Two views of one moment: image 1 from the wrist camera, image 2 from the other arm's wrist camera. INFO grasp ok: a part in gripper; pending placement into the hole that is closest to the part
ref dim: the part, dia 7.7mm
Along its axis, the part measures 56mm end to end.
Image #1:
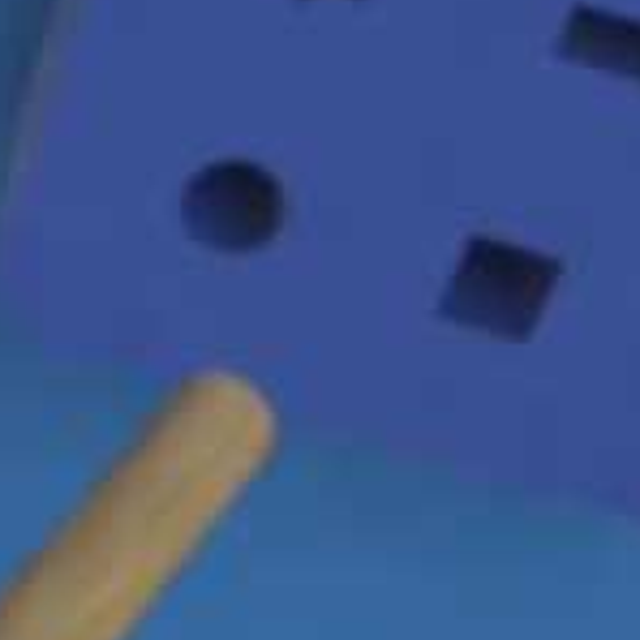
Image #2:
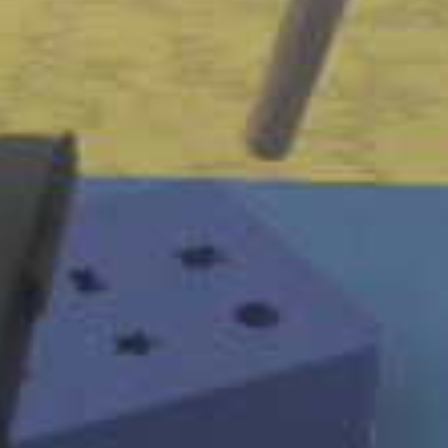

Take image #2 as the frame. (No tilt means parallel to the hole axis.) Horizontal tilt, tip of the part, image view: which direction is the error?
Left
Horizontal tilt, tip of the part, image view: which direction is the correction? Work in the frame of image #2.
Right
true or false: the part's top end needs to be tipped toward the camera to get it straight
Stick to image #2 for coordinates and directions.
false
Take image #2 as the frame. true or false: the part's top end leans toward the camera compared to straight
true
